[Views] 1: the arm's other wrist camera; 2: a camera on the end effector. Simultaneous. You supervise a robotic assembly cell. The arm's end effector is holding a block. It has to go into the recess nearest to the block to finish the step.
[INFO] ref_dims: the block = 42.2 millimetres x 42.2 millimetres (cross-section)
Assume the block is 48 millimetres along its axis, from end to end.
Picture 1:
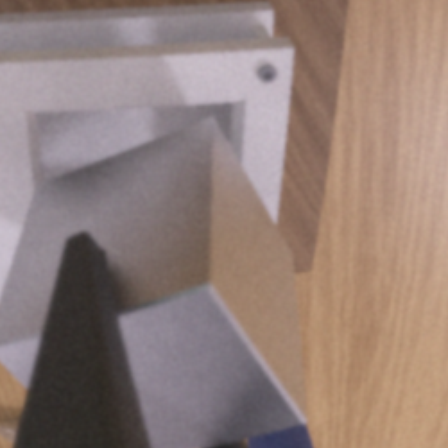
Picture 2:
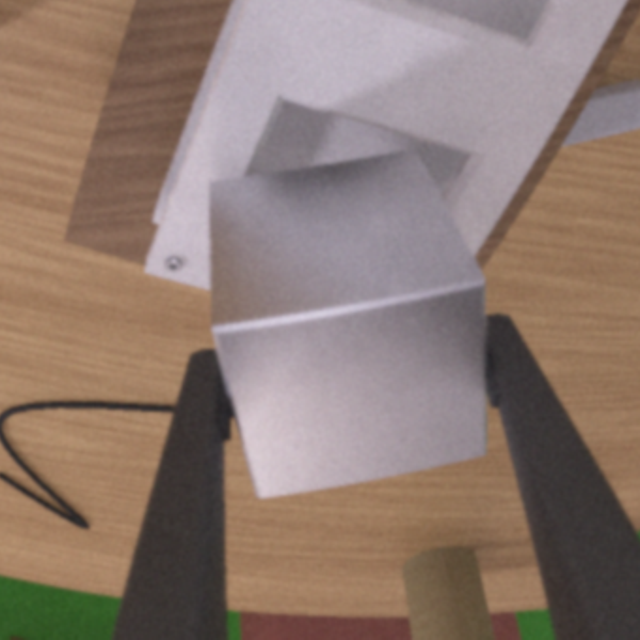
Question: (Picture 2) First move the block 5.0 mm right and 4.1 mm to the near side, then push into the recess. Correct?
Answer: Not yet. Swing the block's rear end 5° left and 8° to the far side, pivoting on its leading end. Roll it 28° clockwise, as seen from its rear end. Then make that move, and slide it straight in.
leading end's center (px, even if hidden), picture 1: [167, 219]
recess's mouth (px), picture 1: [138, 191]
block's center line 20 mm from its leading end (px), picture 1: [161, 283]
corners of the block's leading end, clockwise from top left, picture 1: [41, 183], [211, 117], [288, 251], [131, 302]
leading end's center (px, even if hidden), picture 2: [324, 250]
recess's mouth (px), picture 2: [343, 210]
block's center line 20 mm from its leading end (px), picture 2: [338, 305]
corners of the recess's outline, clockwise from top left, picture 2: [284, 104], [473, 159], [391, 296], [218, 254]
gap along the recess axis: 7.6 mm
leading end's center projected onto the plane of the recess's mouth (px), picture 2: [321, 227]
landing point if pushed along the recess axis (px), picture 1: [164, 198]
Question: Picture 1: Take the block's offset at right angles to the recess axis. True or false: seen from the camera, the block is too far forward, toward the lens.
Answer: False
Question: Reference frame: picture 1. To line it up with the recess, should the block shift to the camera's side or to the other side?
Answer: the camera's side
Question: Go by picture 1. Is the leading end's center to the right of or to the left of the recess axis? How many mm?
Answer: right, 5.6 mm
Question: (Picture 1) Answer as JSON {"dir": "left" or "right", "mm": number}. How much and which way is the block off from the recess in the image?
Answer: {"dir": "right", "mm": 5.6}
